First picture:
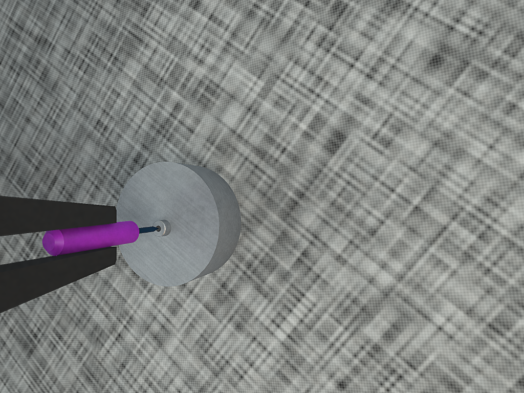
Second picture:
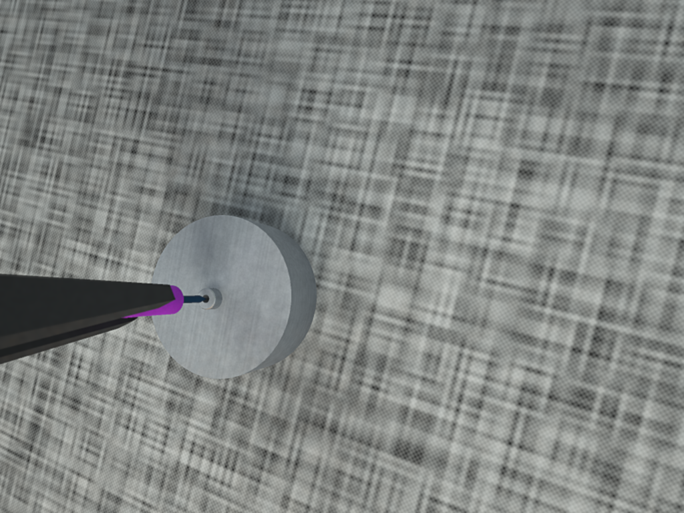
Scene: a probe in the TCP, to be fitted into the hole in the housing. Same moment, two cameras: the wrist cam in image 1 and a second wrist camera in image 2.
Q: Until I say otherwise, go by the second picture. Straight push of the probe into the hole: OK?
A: Yes. It's lined up and straight, so guide it straight in.
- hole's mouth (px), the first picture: (158, 228)
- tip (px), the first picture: (158, 228)
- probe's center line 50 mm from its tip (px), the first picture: (76, 238)
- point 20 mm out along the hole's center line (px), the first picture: (131, 232)
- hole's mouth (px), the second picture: (205, 298)
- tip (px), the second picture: (205, 298)
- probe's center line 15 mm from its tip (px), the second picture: (181, 299)
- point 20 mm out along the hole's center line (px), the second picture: (172, 299)
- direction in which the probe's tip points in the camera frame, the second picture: [0.32, 0.07, 0.94]
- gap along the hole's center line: 0.2 mm
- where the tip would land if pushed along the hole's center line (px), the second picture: (206, 298)
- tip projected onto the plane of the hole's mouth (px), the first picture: (158, 228)
